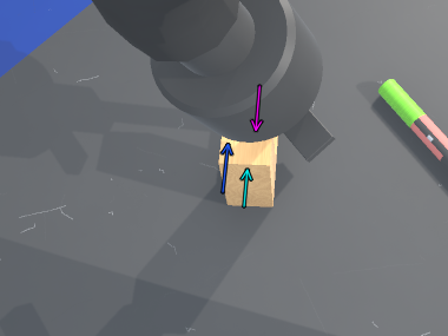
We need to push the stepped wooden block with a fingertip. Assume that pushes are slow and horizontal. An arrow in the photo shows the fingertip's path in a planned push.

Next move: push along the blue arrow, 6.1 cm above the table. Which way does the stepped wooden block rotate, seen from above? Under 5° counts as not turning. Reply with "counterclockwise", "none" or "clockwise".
clockwise
